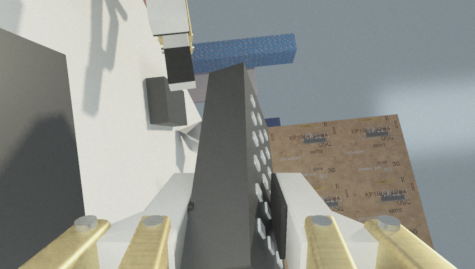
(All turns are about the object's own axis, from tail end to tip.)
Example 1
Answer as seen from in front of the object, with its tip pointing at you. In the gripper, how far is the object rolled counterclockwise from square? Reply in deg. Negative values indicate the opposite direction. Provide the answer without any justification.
-19
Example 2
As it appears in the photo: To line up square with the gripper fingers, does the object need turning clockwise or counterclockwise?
Clockwise
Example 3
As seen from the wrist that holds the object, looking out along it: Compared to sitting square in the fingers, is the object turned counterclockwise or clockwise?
Counterclockwise
